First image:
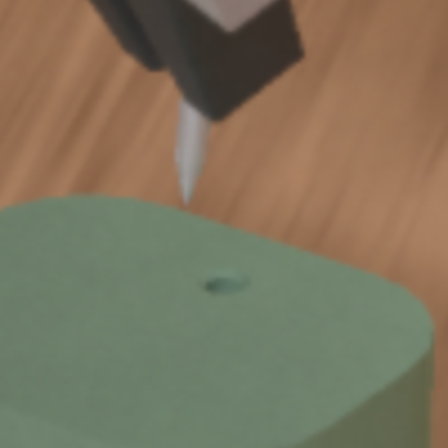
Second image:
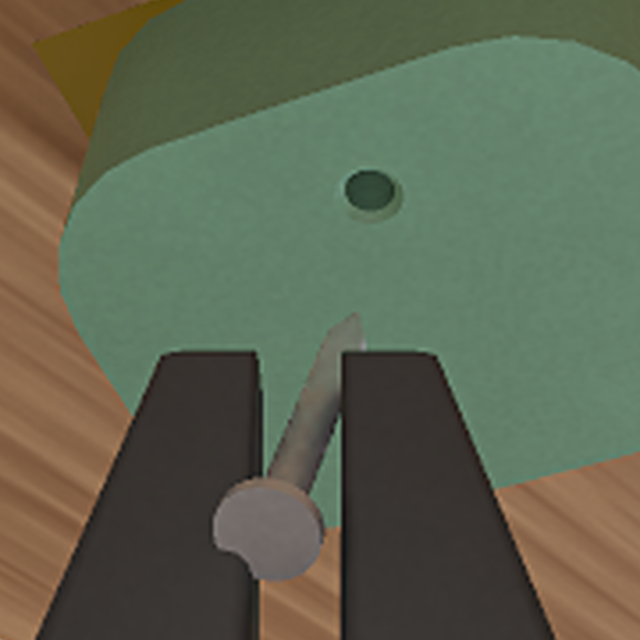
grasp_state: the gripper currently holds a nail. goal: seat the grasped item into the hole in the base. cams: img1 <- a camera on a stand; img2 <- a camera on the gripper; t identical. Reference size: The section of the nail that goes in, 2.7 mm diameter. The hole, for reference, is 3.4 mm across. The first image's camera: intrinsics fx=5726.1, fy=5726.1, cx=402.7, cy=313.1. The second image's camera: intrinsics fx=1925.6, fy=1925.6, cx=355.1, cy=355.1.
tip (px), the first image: (186, 203)
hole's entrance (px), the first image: (223, 281)
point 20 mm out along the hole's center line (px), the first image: (223, 74)
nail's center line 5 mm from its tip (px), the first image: (191, 147)
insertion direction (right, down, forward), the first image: [-0.02, 0.88, 0.48]
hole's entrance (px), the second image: (369, 195)
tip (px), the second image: (356, 314)
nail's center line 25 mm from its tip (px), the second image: (272, 521)
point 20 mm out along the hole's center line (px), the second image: (351, 388)
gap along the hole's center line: 8.4 mm
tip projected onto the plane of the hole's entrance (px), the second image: (364, 238)
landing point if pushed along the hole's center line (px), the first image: (186, 289)

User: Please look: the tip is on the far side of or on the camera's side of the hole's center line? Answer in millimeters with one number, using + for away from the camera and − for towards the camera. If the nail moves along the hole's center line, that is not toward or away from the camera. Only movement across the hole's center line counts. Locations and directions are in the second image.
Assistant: 3.6

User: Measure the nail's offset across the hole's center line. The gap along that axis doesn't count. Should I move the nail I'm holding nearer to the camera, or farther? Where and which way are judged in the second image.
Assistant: I should move it nearer.

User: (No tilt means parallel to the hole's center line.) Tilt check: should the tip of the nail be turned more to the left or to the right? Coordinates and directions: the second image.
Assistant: left

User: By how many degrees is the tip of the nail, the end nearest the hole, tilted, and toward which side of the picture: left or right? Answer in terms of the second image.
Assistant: 8° to the right

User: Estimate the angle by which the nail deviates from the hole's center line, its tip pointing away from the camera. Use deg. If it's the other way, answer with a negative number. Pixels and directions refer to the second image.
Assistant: 11

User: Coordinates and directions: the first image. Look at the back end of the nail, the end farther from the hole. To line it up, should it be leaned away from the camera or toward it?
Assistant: Toward it

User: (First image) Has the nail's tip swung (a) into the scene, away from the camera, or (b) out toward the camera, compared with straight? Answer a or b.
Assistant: b

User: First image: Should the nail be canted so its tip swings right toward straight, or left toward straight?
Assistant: Right

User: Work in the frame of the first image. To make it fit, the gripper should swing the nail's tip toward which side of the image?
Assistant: Right
